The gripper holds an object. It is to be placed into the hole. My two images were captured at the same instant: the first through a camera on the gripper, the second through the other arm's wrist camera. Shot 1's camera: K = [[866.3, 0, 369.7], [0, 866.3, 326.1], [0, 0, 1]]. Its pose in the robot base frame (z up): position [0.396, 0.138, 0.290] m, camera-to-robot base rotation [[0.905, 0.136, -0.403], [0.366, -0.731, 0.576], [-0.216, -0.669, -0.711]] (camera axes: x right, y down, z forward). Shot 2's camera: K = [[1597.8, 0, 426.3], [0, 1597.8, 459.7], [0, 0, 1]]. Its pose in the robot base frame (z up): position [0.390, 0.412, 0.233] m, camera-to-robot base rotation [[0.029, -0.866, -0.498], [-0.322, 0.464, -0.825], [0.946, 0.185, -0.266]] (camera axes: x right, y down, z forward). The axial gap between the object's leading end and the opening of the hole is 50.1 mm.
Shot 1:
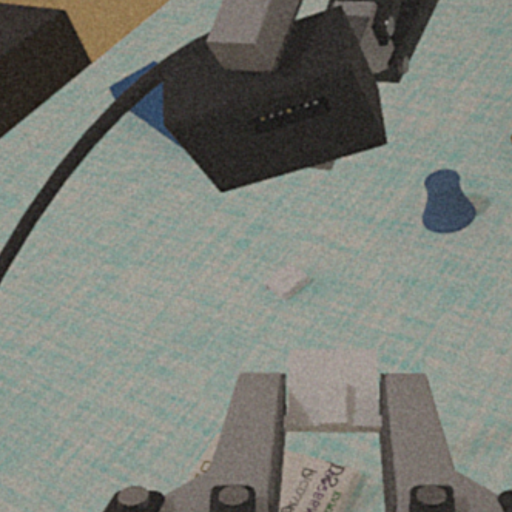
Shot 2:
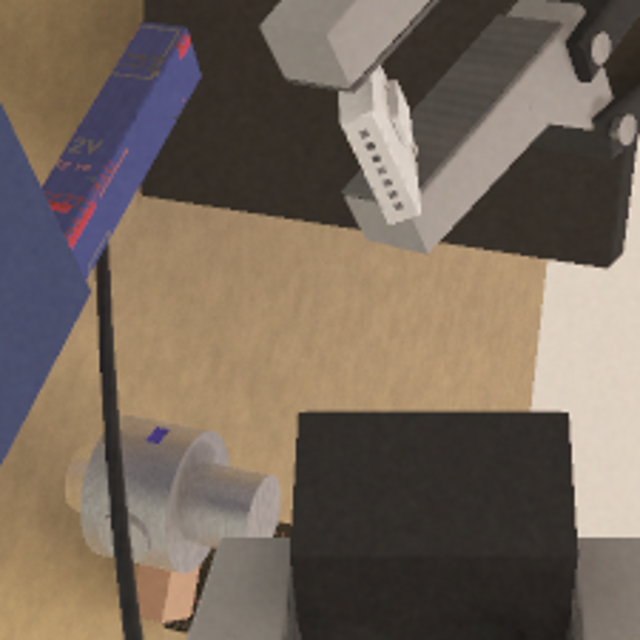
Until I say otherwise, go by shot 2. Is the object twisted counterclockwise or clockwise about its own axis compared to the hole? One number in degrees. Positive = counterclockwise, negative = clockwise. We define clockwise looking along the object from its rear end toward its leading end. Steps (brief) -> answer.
Across its leading end, its midline runs from (365, 176) to (398, 165)
Matched to the hole, that would run from (364, 171) to (399, 170)
So it's rolled about 20° clockwise
Final answer: -20

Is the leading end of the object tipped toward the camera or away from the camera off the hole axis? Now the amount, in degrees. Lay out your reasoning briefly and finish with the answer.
Leading end at (381, 170)
10 mm back along its center line: (378, 125)
If it were straight, that would be at (383, 116)
The difference has a component of 7.8 px away from the camera
At about 5.84 px/mm, that's 7.8 / 5.84 = 1.3 mm
Its rear end leans asin(1.3 / 10) = 7° that way, so its leading end points toward the camera
Final answer: Toward, 7 degrees

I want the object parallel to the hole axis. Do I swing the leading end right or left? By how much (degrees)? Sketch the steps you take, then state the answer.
Leading end at (381, 170)
10 mm back along its center line: (378, 125)
If it were straight, that would be at (383, 116)
The difference has a component of 5.0 px left
At about 7.67 px/mm, that's 5.0 / 7.67 = 0.7 mm
Its rear end leans asin(0.7 / 10) = 4° that way, so its leading end points right
Final answer: Left, 4 degrees
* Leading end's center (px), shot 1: (333, 352)
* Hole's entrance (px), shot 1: (289, 116)
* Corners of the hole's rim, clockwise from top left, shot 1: (245, 120), (324, 96), (333, 111), (255, 135)
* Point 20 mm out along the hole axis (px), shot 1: (297, 194)
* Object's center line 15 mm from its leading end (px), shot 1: (332, 426)
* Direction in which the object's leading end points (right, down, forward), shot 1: [-0.01, -0.94, 0.35]
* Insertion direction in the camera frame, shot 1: [-0.12, -0.89, 0.44]
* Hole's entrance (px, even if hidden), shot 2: (487, 497)
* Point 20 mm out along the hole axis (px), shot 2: (483, 354)
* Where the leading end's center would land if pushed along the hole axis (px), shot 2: (374, 496)
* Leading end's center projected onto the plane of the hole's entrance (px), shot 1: (310, 149)
